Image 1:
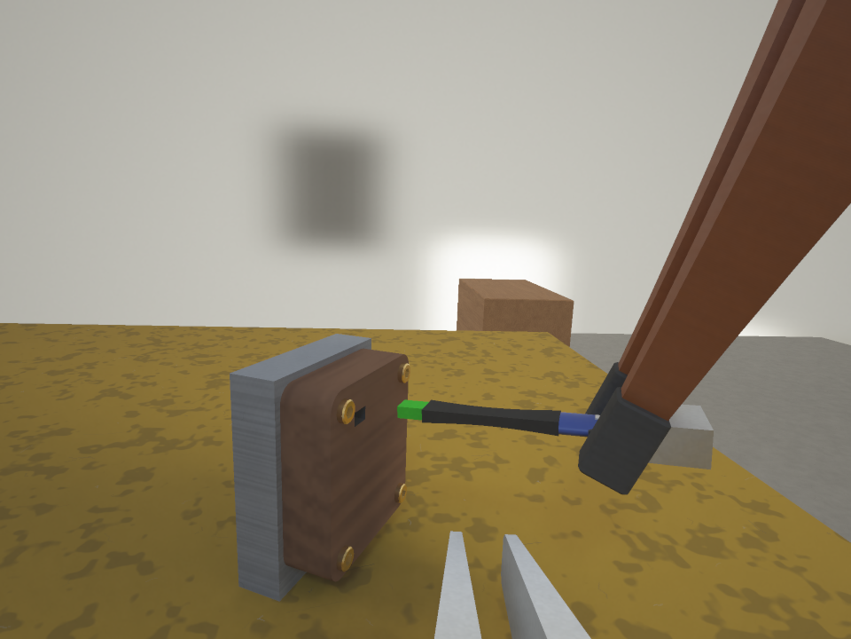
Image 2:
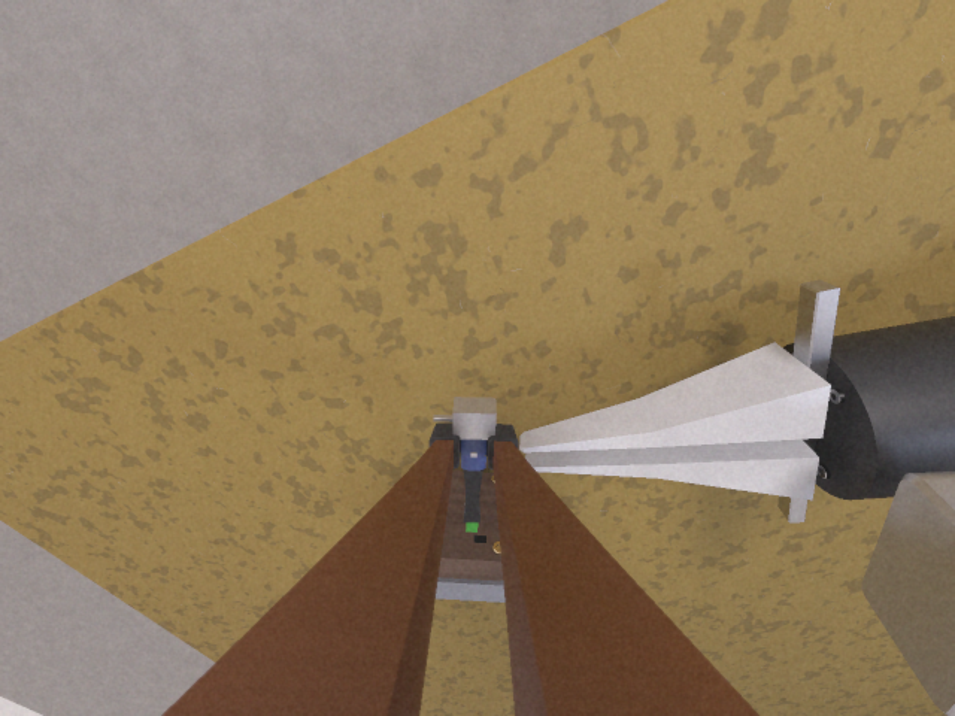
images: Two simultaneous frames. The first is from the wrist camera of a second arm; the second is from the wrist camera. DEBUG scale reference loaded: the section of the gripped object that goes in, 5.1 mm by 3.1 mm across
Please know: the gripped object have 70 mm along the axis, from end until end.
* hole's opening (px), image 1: (360, 416)
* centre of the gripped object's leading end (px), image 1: (400, 408)
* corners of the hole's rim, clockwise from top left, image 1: (354, 413), (365, 405), (365, 419), (354, 427)
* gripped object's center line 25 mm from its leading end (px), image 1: (496, 417)
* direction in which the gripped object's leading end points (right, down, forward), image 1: [-0.94, -0.02, 0.33]
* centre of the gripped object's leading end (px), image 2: (471, 529)
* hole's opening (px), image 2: (480, 539)
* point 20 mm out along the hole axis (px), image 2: (483, 509)
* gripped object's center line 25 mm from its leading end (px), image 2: (472, 492)
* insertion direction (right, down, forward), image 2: [-0.07, 0.88, 0.46]
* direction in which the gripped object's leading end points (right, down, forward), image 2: [-0.02, 0.85, 0.53]
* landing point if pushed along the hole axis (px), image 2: (470, 542)
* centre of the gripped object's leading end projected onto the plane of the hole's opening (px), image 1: (368, 402)

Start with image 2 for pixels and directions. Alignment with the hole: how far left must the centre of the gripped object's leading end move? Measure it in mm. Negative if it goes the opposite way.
-4.2

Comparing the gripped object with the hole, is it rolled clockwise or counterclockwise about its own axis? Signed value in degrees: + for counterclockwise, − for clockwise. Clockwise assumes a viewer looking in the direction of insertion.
+1

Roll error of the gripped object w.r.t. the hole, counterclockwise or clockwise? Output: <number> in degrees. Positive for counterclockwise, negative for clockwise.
+1

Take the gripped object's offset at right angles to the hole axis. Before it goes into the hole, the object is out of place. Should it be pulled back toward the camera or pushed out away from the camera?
Pushed out

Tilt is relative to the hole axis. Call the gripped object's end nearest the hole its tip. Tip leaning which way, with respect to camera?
Away from the camera.

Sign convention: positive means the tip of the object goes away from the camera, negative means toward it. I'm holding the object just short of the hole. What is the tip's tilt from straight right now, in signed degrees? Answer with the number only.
4

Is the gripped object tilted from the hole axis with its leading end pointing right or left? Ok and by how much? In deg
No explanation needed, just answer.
right, 2°

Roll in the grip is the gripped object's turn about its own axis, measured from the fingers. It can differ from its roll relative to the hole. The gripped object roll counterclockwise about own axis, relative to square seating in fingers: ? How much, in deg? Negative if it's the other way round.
0
